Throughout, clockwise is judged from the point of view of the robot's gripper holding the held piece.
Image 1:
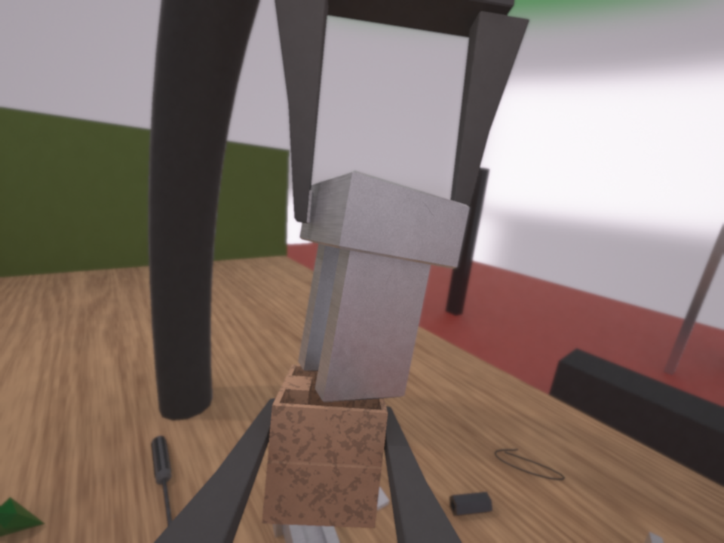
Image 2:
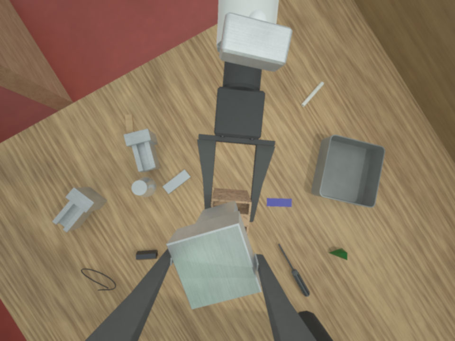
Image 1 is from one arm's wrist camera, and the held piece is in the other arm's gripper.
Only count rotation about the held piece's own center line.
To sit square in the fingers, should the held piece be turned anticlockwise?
no
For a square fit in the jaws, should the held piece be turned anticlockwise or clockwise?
clockwise
